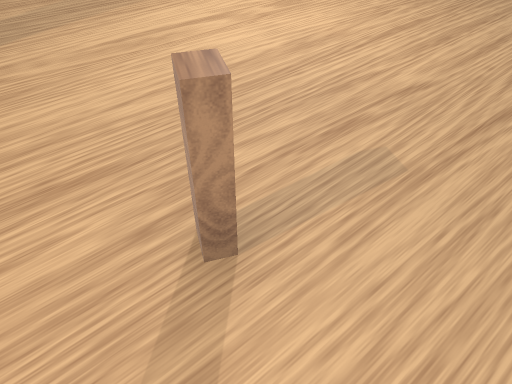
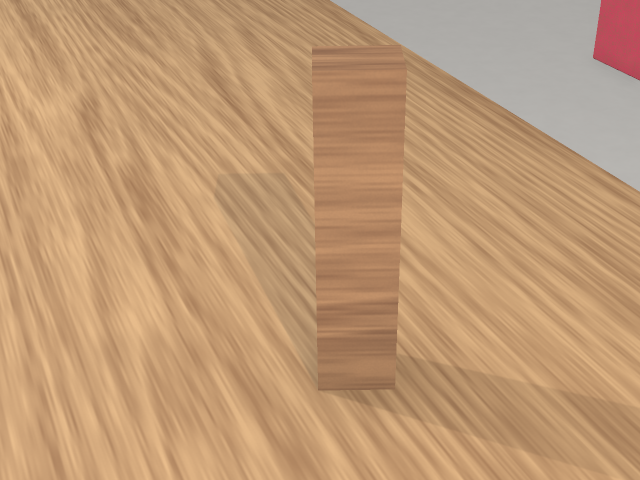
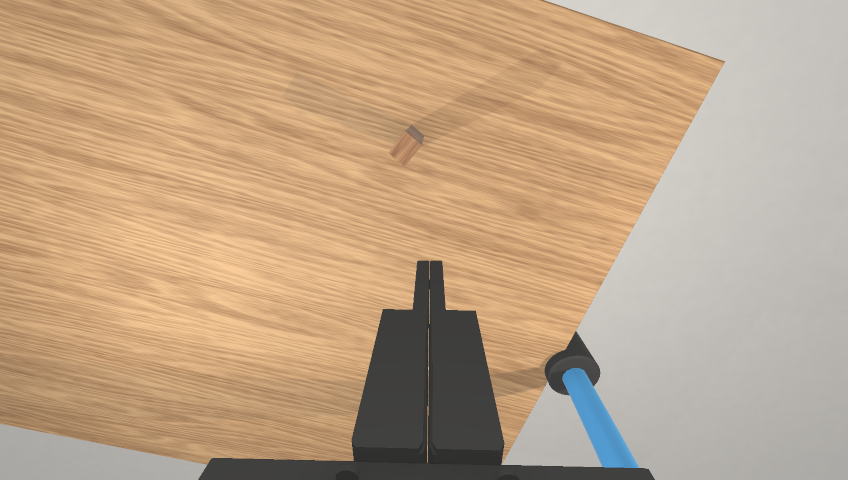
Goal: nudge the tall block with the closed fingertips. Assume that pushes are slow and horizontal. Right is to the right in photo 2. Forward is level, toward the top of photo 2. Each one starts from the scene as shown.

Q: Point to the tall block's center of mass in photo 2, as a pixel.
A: [356, 230]

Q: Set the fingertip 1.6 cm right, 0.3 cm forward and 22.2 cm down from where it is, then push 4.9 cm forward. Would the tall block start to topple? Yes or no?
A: Yes

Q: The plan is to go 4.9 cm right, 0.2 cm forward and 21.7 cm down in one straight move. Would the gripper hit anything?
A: No.

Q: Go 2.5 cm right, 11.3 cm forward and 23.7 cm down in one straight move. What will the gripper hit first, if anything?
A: Nothing

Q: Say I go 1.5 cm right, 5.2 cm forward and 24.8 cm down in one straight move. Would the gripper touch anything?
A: Yes
